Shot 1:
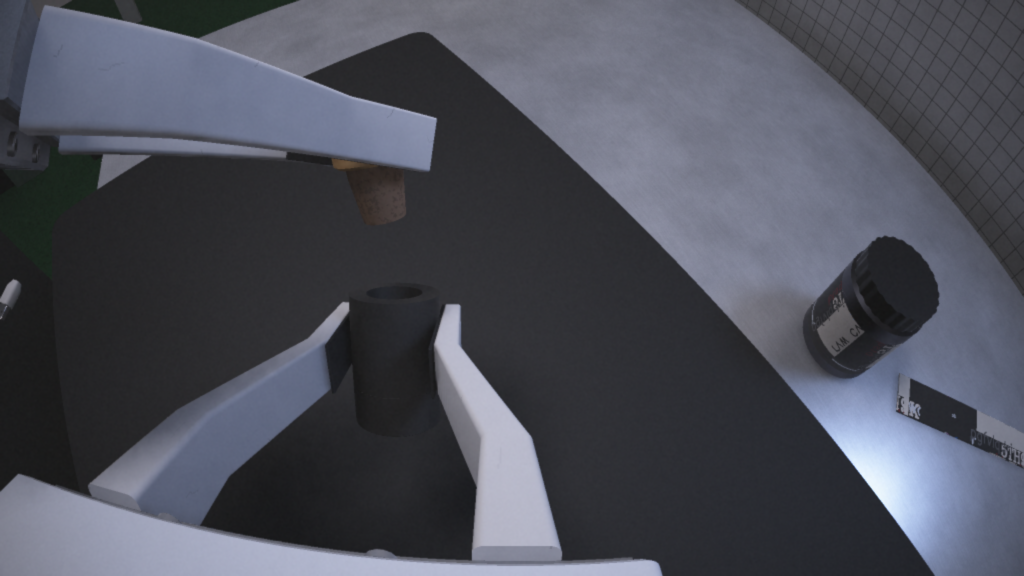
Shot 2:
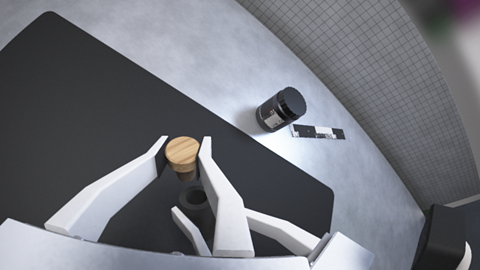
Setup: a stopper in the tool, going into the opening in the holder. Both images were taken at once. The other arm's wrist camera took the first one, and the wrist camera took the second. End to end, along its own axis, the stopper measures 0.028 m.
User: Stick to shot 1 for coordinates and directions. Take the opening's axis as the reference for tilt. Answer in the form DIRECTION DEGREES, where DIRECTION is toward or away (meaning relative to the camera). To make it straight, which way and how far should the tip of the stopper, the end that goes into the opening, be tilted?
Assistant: toward 12
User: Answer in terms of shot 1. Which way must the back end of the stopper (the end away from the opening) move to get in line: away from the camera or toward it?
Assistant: Away from the camera
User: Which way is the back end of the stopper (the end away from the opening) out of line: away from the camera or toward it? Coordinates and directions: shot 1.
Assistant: Toward it
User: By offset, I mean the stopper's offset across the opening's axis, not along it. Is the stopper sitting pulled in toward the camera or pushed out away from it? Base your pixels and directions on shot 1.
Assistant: Pushed out away from the camera, 5 mm.
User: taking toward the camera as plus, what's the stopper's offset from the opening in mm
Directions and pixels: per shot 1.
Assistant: -5 mm
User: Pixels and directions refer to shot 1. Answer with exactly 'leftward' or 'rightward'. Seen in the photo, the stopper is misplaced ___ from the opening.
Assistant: leftward
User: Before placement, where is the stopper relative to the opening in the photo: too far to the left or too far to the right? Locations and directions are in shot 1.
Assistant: It's too far to the left.
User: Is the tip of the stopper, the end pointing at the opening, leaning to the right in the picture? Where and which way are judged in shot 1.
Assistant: Yes
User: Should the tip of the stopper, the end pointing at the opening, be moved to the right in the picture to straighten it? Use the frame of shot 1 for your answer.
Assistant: No
